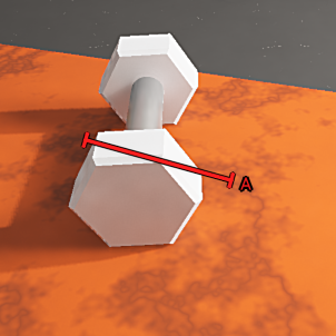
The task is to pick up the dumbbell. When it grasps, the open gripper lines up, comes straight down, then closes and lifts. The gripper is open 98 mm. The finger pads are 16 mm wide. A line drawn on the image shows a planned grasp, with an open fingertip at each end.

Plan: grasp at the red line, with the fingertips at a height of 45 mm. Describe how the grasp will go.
It slips out of the fingers as they lift.
